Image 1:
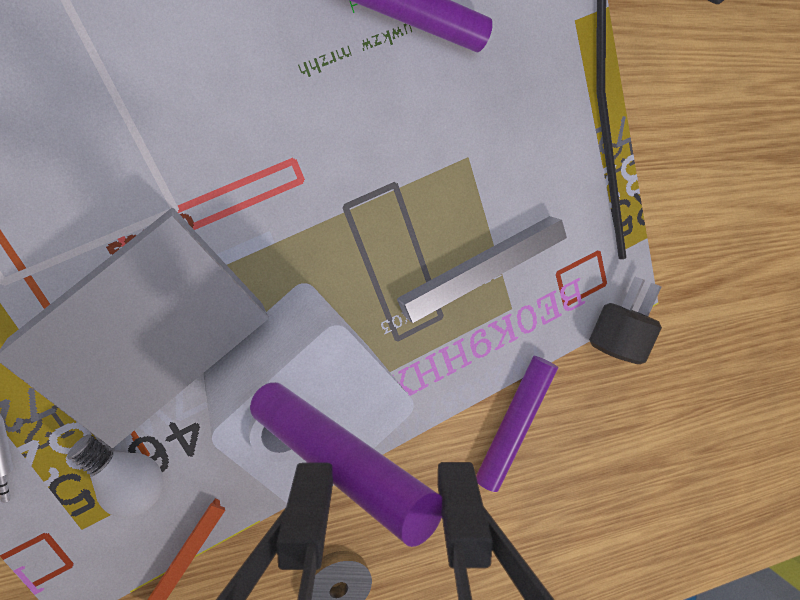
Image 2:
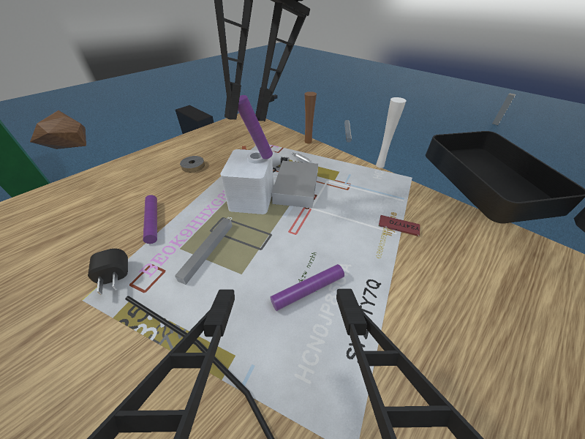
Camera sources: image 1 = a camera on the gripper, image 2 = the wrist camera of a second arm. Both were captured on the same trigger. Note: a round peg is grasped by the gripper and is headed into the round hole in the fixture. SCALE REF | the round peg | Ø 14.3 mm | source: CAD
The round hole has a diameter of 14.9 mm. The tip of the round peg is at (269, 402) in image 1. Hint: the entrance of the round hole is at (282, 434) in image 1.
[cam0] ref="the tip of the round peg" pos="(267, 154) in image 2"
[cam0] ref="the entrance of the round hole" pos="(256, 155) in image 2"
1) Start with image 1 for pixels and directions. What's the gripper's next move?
Tilt the round peg's back end 20° left and 6° closer to the camera, pivoting on its tip. Move the round peg 0.6 mm right and 17.4 mm farther from the camera. Then slide it straight in.
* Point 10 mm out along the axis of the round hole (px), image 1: (287, 448)
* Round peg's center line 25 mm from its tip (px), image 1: (310, 433)
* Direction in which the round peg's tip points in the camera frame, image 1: [-0.66, -0.26, 0.70]
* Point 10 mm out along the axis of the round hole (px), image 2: (255, 148)
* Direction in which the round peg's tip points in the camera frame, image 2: [0.26, 0.51, 0.82]
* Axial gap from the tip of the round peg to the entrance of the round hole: 6.4 mm
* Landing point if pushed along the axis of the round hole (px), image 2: (267, 159)
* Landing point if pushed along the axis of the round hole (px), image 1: (266, 393)
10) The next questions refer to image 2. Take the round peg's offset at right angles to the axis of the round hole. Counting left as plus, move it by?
13.8 mm
